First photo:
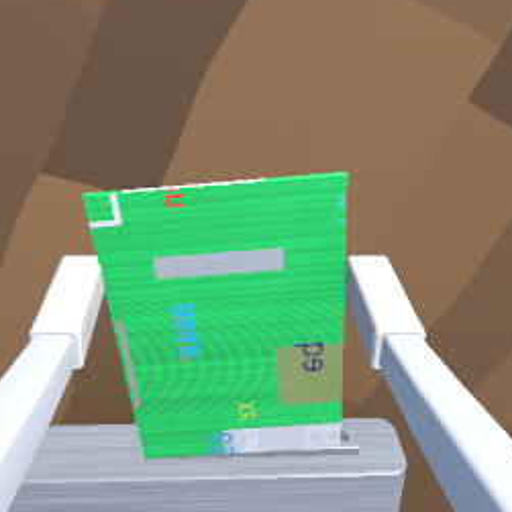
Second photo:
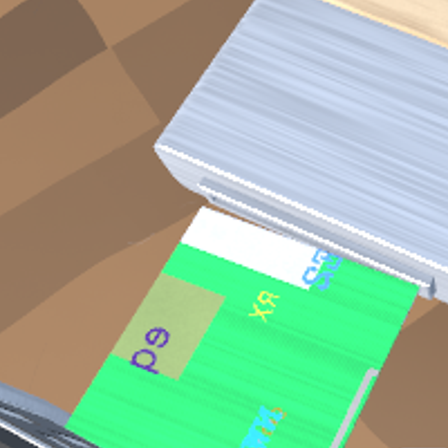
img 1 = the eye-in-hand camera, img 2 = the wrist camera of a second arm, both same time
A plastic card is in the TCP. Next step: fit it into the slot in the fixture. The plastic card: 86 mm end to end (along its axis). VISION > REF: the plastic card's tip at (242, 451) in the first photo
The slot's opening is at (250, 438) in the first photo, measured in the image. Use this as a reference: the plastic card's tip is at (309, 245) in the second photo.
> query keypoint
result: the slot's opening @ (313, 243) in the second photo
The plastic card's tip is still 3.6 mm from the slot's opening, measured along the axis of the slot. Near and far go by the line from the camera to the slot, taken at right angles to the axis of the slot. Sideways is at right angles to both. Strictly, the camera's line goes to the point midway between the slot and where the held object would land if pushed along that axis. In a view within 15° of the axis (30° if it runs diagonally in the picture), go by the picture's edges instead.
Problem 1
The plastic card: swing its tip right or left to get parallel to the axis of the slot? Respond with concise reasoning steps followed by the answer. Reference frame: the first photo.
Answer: Tip at (242, 451)
50 mm back along its center line: (227, 316)
If it were straight, that would be at (241, 305)
The difference has a component of 13.3 px left
At about 4.23 px/mm, that's 13.3 / 4.23 = 3.1 mm
Its back end leans asin(3.1 / 50) = 4° that way, so its tip points right
So: left
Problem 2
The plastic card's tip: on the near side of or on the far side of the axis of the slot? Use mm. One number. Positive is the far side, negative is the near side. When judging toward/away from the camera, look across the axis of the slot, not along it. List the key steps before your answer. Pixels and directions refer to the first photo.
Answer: The first photo: tip at (242, 451), slot at (250, 438)
The second photo: tip at (309, 245), slot at (313, 243)
Let g be the gap along the axis, d the offset away from the first photo's camera, and s the offset to the right in the first photo
s ≈ -2.4 mm
In the first photo it looks -3.5 mm out along the axis: 0.65 g + 0.76 d + 0.01 s = -3.5
In the second photo it looks 1.0 mm out along the axis: 0.95 g + 0.28 d + 0.11 s = 1.0
Solving: g = 3.6 mm, d = -7.6 mm
So: -7.6
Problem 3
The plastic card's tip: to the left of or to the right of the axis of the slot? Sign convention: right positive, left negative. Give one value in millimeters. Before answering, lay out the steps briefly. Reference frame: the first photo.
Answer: Tip at (242, 451), slot at (250, 438)
Gap along the axis ≈ 3.6 mm
Pushed straight in, it lands at (242, 460)
Its miss has a component of 8.5 px left
Scale that way ≈ 3.52 px/mm
Offset = 8.5 / 3.52 = 2.4 mm
So: -2.4
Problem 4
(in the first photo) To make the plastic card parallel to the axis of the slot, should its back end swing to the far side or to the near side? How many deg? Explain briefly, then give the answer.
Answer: If it were straight, the plastic card would be seen about 40° from end-on
It's seen about 36° from end-on
Its back end leans 40 - 36 = 4° to the near side, so its tip points to the far side
So: far side, 4 degrees
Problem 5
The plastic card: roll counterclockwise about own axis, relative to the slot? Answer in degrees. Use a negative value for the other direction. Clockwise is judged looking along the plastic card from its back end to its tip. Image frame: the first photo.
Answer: 0
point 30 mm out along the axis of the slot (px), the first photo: (250, 358)
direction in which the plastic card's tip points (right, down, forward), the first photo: [0.09, 0.86, 0.50]
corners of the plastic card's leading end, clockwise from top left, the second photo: (207, 207), (414, 283), (414, 285), (209, 209)
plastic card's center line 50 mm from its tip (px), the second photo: (199, 446)
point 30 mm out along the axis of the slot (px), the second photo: (248, 352)
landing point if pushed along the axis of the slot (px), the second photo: (317, 232)
